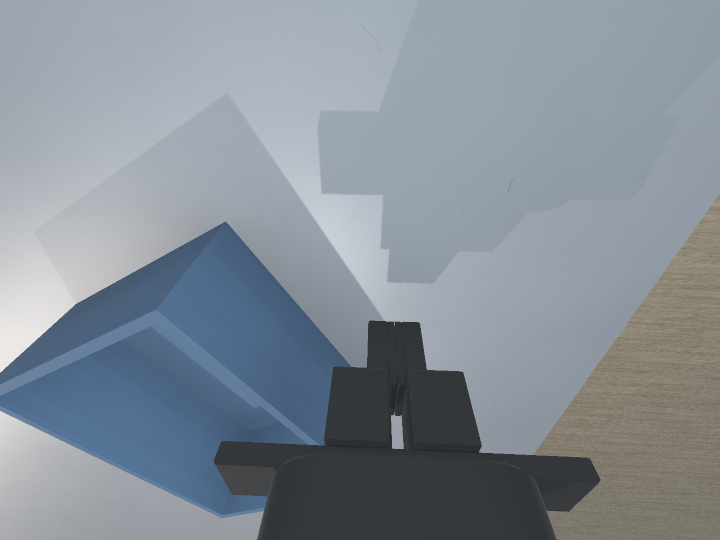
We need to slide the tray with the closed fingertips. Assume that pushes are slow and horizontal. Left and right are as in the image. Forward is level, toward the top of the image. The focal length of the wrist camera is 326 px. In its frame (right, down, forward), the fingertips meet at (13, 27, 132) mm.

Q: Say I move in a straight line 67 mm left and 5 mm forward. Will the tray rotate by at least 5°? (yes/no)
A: yes
